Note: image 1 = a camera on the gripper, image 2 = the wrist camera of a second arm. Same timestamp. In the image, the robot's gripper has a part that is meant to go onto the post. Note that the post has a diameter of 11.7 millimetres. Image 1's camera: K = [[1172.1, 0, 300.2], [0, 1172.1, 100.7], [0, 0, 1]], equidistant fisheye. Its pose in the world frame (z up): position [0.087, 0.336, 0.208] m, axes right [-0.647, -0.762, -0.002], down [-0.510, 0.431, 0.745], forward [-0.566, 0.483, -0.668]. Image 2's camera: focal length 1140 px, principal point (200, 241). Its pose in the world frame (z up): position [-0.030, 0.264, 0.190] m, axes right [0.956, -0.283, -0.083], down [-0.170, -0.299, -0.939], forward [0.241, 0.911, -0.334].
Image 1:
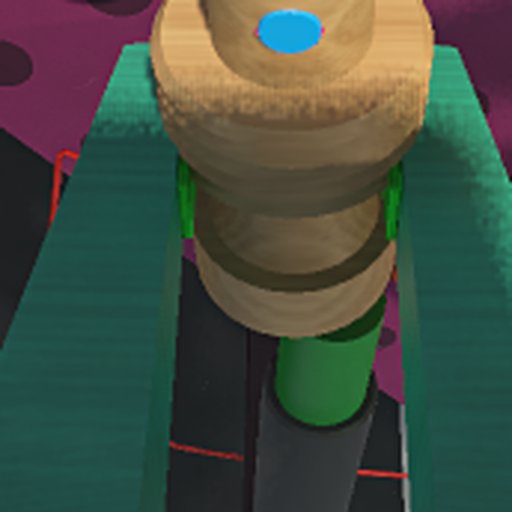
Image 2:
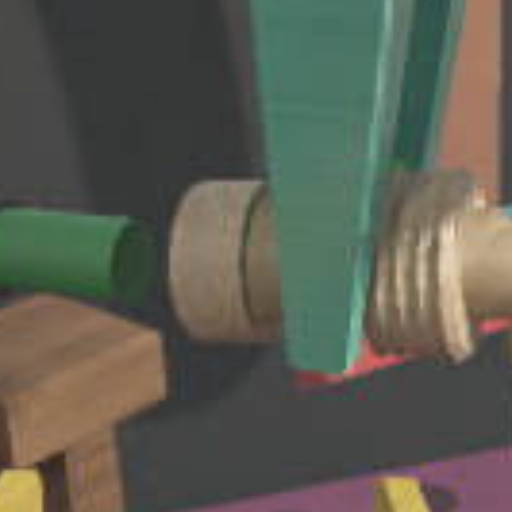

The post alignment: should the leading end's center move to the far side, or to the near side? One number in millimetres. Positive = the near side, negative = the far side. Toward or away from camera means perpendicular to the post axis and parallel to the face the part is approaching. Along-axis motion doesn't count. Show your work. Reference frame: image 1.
Image 1: leading end at (295, 250), post at (335, 298)
Image 2: leading end at (203, 260), post at (133, 262)
Let g be the gap along the axis, d the offset away from image 1's camera, and s the offset to the right in image 1
s ≈ -5.1 mm
In image 1 it looks 4.4 mm out along the axis: 0.54 g + 0.84 d + 0.03 s = 4.4
In image 2 it looks 9.4 mm out along the axis: 0.86 g + 0.15 d - 0.49 s = 9.4
Solving: g = 8.0 mm, d = 0.3 mm
So: 0.3

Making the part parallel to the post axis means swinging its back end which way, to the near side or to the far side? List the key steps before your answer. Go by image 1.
Leading end at (295, 250)
30 mm back along its center line: (292, 74)
If it were straight, that would be at (316, 59)
The difference has a component of 17.2 px to the near side
At about 8.17 px/mm, that's 17.2 / 8.17 = 2.1 mm
Its back end leans asin(2.1 / 30) = 4° that way, so its leading end points to the far side
So: far side

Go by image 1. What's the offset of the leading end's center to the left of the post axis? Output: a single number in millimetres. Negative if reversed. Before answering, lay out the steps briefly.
Leading end at (295, 250), post at (335, 298)
Gap along the axis ≈ 8.0 mm
Pushed straight on, it lands at (291, 290)
Its miss has a component of 44.7 px left
Scale that way ≈ 8.76 px/mm
Offset = 44.7 / 8.76 = 5.1 mm
So: 5.1

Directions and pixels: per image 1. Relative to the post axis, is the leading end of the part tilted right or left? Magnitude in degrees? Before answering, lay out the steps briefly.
Leading end at (295, 250)
30 mm back along its center line: (292, 74)
If it were straight, that would be at (316, 59)
The difference has a component of 20.9 px left
At about 11.28 px/mm, that's 20.9 / 11.28 = 1.9 mm
Its back end leans asin(1.9 / 30) = 4° that way, so its leading end points right
So: 4 deg right
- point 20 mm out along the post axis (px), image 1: (352, 191)
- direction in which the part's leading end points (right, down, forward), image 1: [0.01, 0.62, 0.78]
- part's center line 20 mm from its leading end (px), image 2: (344, 262)
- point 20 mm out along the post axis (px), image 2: (267, 277)
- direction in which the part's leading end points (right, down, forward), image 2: [-0.91, 0.00, 0.42]
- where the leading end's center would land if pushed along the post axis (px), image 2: (152, 255)
